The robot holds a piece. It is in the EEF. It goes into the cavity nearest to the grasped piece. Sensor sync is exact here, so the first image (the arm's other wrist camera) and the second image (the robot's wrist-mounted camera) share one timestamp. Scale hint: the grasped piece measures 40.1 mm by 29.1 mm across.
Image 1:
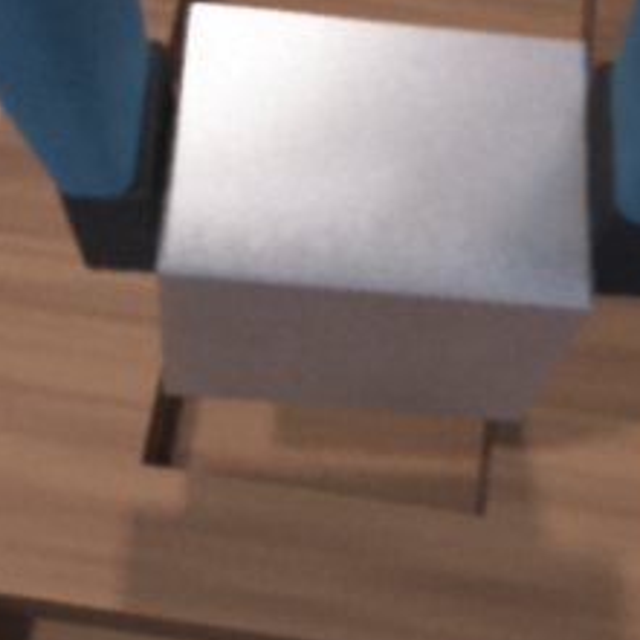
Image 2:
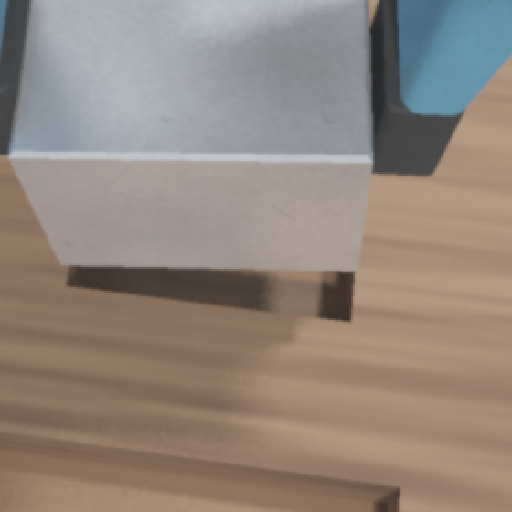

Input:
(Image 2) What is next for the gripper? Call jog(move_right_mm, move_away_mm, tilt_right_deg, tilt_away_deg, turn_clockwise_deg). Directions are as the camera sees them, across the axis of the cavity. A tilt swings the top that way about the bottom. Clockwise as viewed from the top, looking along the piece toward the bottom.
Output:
jog(1.2, 2.8, 3, -1, 5)
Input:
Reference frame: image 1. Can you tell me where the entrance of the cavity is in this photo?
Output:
[331, 369]
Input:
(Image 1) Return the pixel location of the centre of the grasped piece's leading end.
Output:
[347, 290]
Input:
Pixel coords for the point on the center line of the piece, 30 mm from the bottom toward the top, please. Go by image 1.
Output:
[376, 177]
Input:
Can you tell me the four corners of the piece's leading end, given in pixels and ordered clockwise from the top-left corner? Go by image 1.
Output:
[193, 170], [511, 199], [510, 418], [169, 390]
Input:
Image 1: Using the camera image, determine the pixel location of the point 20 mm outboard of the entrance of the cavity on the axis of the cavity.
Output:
[337, 311]
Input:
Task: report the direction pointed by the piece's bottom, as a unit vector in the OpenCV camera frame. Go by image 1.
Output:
[-0.10, 0.43, 0.90]
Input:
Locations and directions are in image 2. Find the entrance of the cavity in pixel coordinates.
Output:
[220, 205]
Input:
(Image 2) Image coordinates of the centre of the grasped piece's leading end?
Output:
[211, 171]
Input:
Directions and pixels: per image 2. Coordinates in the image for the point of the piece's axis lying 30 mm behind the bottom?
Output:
[197, 68]
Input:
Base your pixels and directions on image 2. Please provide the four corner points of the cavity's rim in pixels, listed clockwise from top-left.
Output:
[101, 98], [366, 128], [351, 322], [65, 286]
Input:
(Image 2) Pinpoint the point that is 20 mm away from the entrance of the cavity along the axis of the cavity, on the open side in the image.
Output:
[220, 152]
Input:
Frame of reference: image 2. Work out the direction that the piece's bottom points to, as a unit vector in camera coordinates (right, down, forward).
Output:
[0.08, 0.46, 0.88]
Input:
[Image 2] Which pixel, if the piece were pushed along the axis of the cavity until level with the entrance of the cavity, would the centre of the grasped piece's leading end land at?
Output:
[212, 221]
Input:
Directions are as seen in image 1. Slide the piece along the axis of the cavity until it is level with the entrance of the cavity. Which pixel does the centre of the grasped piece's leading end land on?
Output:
[340, 349]
